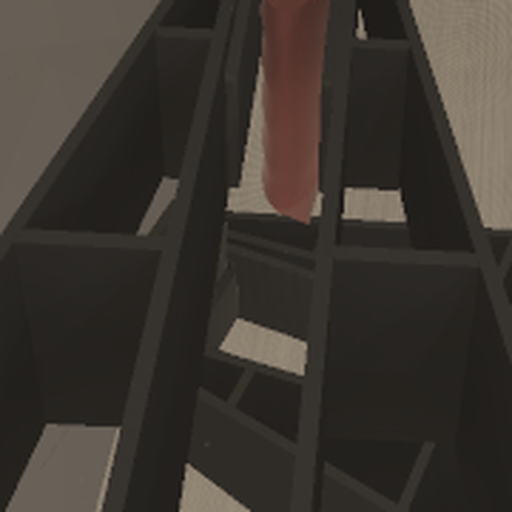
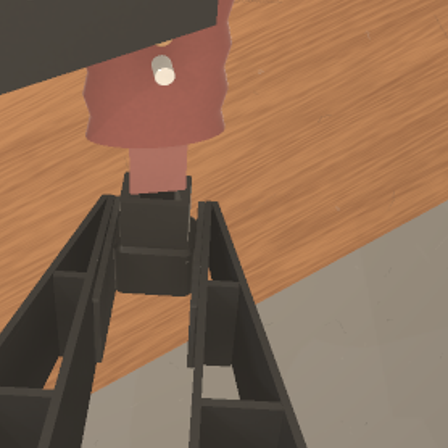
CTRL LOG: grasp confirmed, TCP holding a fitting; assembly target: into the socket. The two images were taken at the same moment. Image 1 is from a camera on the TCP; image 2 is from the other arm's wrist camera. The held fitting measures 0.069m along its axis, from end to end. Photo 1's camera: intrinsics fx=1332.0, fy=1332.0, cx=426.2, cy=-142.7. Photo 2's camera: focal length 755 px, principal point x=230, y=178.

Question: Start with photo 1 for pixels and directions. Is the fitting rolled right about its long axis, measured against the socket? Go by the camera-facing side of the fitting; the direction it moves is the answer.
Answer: Yes
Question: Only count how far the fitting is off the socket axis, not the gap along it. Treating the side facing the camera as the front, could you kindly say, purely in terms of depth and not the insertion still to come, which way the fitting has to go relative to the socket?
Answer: Toward the back
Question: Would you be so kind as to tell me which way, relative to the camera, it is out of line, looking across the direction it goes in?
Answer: Toward the camera
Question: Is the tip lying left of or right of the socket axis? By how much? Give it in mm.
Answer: 18.1 mm right
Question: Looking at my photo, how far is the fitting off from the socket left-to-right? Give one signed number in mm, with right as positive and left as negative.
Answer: +18.1 mm
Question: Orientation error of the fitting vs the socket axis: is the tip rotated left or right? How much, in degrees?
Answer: 0°
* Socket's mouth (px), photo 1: x=177, y=240
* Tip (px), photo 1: x=297, y=197
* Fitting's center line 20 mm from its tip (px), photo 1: x=299, y=100
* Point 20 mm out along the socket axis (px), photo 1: x=171, y=153
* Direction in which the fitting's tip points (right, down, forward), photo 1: [-0.07, 0.81, 0.58]
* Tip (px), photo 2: x=155, y=182
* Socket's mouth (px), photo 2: x=156, y=188
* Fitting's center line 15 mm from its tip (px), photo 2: x=156, y=108
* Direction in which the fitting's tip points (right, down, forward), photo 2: [-0.07, 0.77, 0.63]
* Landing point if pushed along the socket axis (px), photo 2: x=155, y=258
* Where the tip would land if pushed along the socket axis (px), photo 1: x=296, y=276
